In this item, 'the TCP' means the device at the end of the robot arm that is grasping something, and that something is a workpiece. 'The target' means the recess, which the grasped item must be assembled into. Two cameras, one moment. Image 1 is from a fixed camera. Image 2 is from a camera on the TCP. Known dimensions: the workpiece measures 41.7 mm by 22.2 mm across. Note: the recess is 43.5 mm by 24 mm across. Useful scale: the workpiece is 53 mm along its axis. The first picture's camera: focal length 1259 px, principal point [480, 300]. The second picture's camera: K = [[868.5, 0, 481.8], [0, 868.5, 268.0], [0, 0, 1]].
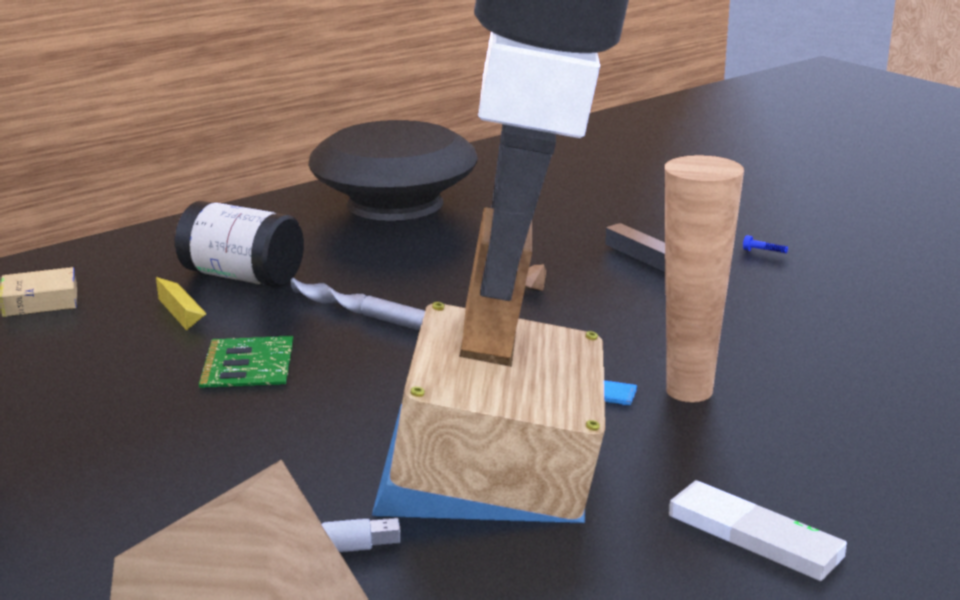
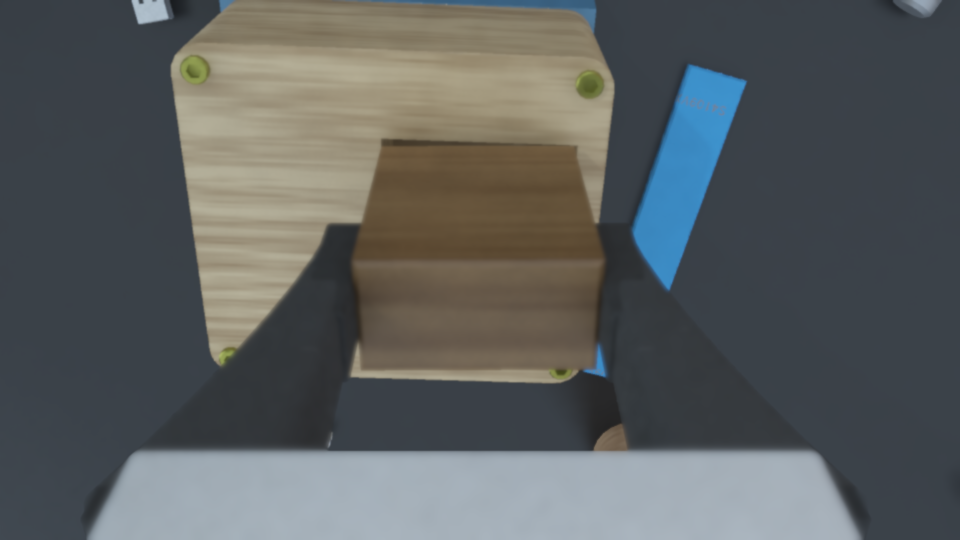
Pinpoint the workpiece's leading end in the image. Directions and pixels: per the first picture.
[486, 333]

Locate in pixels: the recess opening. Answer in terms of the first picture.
[488, 340]

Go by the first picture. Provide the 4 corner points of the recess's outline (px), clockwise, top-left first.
[467, 314], [516, 324], [512, 367], [458, 356]

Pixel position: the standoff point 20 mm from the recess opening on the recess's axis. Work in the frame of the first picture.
[496, 301]

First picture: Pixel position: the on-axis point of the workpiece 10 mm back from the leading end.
[490, 314]

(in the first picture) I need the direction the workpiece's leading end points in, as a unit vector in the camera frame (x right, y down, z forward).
[-0.17, 0.89, 0.42]

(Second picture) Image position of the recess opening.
[477, 191]

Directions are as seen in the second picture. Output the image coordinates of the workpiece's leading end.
[477, 191]

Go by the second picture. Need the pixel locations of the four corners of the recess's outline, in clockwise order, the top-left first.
[380, 138], [577, 145], [568, 241], [382, 235]

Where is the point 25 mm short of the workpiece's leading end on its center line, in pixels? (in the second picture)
[478, 243]

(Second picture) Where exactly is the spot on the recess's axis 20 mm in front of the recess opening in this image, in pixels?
[477, 231]

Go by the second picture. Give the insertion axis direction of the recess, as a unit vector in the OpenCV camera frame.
[0.00, -0.49, 0.87]

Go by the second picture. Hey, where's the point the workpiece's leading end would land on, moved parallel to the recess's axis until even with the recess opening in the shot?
[477, 186]

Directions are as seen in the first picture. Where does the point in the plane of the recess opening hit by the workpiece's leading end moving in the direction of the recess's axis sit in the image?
[485, 339]

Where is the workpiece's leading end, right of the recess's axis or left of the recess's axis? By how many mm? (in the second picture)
0.0 mm

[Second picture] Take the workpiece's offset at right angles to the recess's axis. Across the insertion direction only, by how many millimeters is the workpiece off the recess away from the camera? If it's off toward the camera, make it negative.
-1.4 mm

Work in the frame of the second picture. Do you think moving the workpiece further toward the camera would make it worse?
Yes

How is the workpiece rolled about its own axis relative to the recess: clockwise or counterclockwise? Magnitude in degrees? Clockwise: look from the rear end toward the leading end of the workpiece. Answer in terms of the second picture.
2 deg counterclockwise

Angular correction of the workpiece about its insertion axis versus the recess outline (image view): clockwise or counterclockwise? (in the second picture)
clockwise

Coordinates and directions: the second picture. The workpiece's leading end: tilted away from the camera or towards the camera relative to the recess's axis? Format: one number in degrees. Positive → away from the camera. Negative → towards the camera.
0

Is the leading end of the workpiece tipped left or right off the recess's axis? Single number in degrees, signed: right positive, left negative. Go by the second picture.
0
